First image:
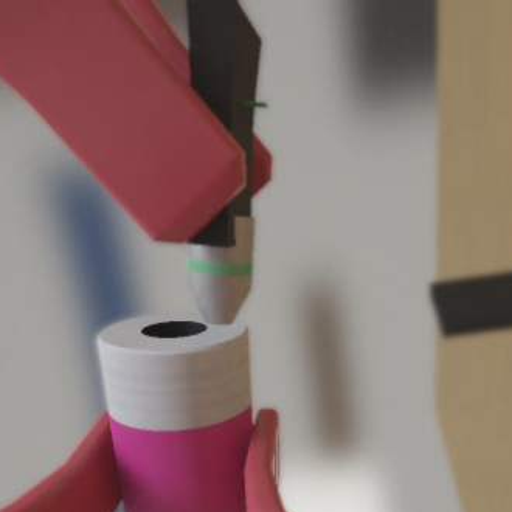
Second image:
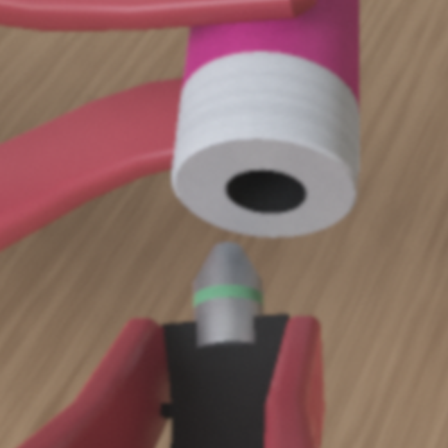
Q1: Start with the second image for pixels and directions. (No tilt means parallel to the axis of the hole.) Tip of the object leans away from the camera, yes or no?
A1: No
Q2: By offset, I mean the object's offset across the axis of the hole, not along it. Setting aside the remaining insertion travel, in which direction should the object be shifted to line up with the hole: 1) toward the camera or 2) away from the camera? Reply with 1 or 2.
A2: 1
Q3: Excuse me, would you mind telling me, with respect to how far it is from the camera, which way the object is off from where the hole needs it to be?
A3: Too far from the camera
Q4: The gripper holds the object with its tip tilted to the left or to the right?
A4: The tip is tilted to the left.
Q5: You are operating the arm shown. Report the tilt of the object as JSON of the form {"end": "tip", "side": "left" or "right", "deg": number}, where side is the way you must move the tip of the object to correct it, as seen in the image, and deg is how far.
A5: {"end": "tip", "side": "right", "deg": 5}
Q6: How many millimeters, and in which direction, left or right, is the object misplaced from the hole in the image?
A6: 3.6 mm, left
